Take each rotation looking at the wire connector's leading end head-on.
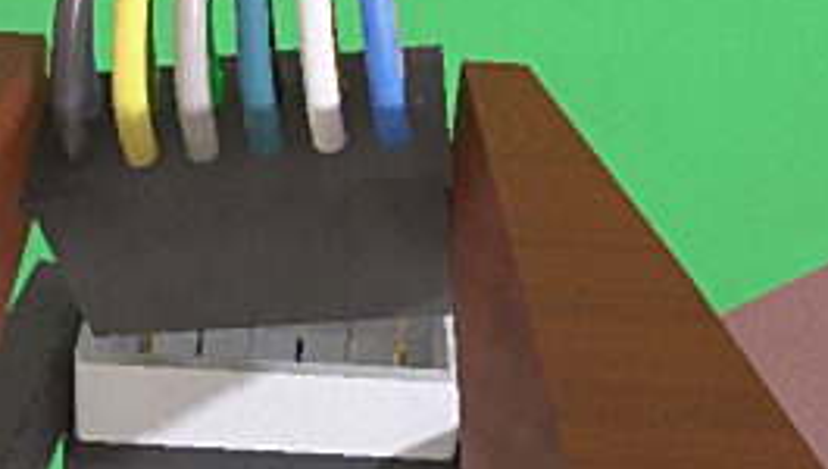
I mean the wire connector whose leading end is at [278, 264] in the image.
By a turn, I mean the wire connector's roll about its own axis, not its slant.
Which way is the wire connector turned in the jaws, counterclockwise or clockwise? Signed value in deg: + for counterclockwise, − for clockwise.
-1.6
